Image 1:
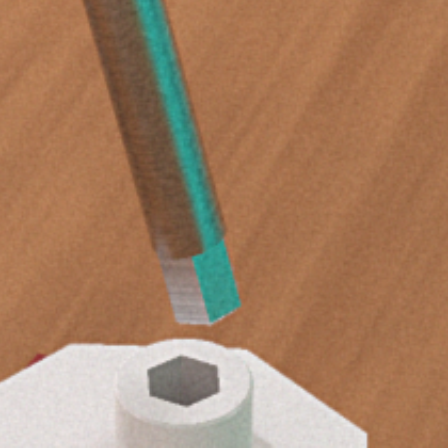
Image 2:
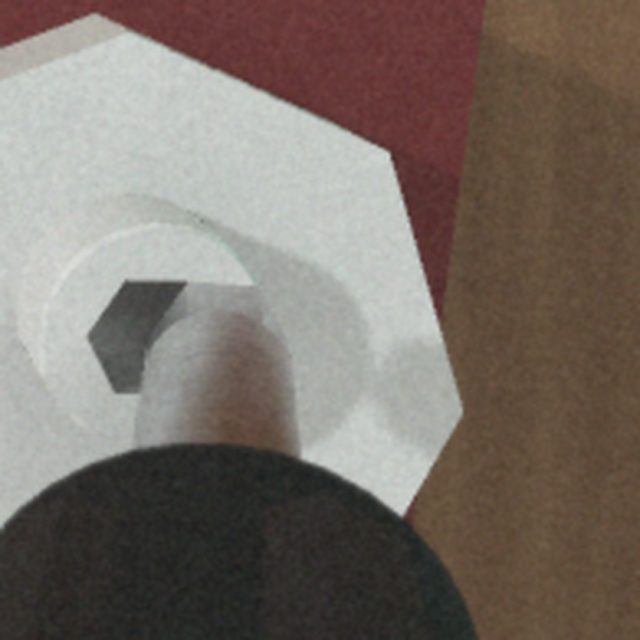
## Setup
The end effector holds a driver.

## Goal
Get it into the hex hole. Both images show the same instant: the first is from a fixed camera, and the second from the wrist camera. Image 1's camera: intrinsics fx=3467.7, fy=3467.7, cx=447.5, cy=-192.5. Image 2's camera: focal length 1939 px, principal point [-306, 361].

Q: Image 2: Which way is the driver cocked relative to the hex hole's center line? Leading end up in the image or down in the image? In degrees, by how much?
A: 0 degrees
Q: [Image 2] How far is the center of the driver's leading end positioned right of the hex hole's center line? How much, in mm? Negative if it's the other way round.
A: 2
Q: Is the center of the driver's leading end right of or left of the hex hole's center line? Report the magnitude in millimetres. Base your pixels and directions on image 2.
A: Right, 2 mm
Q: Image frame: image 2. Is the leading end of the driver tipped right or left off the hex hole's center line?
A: Right
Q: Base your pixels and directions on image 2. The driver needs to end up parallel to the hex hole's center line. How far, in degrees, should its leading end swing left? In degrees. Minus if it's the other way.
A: 15
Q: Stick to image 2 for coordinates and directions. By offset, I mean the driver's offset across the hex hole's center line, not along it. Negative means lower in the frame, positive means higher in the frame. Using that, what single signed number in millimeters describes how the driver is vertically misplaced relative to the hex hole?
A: +3 mm
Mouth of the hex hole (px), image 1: [183, 380]
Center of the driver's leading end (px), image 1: [208, 307]
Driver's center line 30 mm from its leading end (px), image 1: [149, 92]
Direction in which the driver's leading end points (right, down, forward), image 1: [0.20, 0.89, 0.41]
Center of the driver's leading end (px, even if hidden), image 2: [219, 339]
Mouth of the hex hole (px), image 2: [154, 338]
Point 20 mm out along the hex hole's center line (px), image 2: [225, 424]
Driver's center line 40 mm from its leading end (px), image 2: [211, 559]
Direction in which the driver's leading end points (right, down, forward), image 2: [0.26, -0.27, 0.93]
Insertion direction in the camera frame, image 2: [0.00, -0.28, 0.96]
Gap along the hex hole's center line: 10 mm
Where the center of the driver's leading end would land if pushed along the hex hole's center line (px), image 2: [184, 302]
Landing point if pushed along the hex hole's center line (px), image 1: [208, 372]
